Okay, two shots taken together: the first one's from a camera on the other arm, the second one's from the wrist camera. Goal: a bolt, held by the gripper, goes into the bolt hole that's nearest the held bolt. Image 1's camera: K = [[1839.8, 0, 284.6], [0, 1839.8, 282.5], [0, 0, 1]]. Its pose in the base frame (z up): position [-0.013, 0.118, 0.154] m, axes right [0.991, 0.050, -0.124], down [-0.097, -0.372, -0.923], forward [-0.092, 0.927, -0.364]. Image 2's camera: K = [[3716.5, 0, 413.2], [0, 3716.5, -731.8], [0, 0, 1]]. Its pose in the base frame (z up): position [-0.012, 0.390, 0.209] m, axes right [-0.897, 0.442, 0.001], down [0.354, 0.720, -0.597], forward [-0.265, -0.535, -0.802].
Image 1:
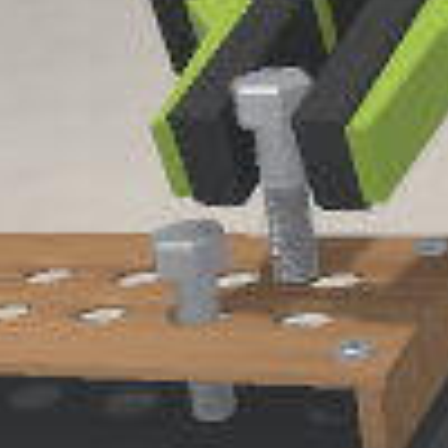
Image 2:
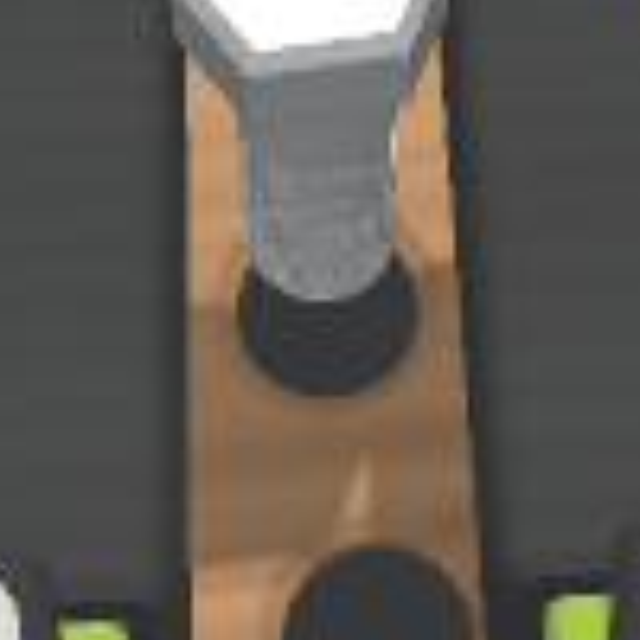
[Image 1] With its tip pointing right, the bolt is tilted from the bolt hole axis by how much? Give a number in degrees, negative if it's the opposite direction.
0

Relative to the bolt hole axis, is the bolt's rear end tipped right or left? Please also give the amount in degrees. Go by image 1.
0°
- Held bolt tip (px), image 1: (296, 274)
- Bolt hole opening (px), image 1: (303, 313)
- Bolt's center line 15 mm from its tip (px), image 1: (281, 163)
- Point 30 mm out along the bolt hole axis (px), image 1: (274, 91)
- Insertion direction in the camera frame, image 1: [0.12, 0.92, 0.36]
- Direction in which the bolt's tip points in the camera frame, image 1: [0.13, 0.92, 0.36]
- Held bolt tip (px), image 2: (320, 231)
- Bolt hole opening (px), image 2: (327, 300)
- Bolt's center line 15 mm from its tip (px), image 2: (313, 70)
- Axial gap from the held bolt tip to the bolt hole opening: 5.7 mm
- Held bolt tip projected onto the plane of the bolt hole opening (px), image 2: (323, 286)
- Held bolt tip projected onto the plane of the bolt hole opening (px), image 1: (302, 315)
